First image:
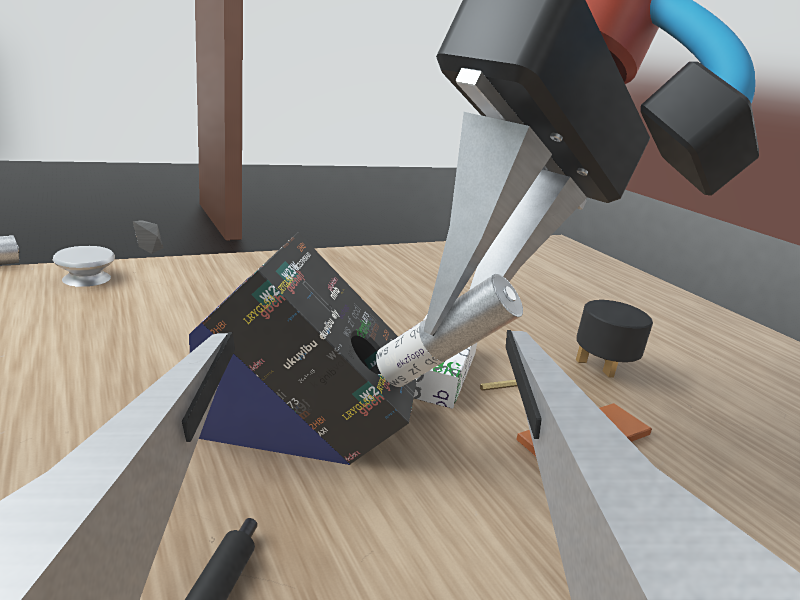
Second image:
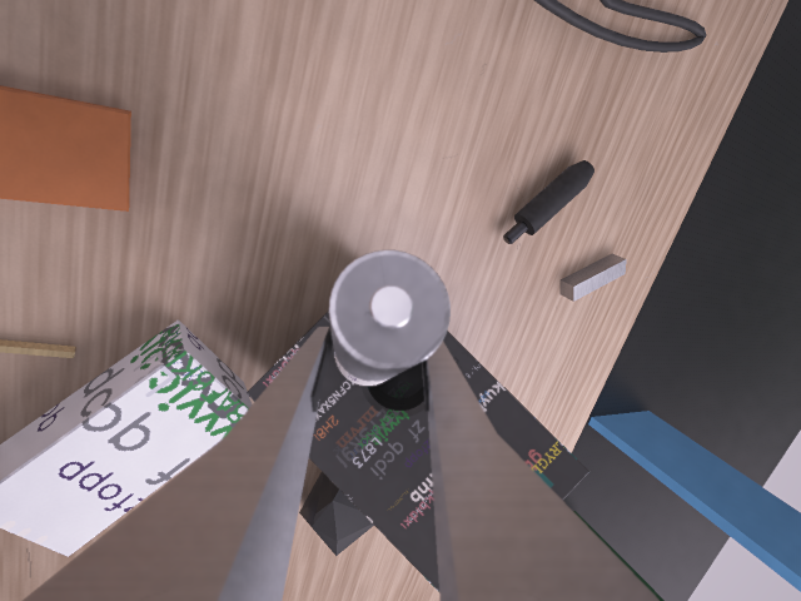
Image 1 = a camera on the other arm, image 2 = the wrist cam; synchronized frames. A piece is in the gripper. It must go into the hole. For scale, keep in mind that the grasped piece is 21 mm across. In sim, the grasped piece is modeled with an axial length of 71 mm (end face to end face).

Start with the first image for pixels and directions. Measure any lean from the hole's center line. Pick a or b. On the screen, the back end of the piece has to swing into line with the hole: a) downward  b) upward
b
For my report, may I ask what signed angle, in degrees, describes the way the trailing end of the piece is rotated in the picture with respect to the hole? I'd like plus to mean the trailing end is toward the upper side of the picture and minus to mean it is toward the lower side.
-4°
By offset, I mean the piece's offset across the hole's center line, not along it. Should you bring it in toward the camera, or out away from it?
In toward the camera
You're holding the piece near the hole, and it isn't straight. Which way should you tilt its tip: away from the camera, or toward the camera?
toward
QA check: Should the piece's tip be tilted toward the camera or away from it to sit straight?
The tip should be tilted 11° toward the camera.
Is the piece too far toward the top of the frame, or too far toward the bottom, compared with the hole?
Too far toward the bottom
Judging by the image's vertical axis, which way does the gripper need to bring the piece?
Up
